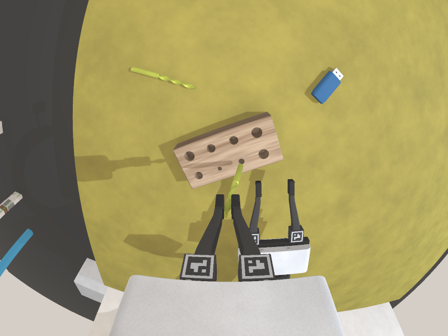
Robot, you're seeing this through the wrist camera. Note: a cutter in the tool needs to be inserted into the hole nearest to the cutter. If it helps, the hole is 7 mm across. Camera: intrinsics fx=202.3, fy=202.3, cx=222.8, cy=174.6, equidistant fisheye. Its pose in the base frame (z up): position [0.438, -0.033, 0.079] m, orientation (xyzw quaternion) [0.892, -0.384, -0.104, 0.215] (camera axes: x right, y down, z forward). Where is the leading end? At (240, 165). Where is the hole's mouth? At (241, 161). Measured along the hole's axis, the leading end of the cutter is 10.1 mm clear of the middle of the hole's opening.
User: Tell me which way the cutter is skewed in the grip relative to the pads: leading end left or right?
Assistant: Right
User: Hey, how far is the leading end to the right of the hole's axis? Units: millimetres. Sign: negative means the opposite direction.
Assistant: -1.4
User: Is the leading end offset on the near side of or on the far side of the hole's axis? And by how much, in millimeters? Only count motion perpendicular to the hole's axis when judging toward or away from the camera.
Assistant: Far side, 0.6 mm
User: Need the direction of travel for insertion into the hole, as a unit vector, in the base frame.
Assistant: [0.00, 0.00, -1.00]
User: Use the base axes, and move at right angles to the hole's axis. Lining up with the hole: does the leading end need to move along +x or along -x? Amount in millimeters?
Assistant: +x, 1.5 mm
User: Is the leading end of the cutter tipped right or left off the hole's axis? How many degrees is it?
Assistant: Right, 11°
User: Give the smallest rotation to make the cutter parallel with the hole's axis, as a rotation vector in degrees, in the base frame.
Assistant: [7, 9, 0]
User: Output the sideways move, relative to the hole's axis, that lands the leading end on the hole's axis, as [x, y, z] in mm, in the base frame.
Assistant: [1.5, -0.4, 0.0]
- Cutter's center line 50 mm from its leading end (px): (232, 191)
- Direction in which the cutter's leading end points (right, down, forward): [0.21, -0.48, 0.85]
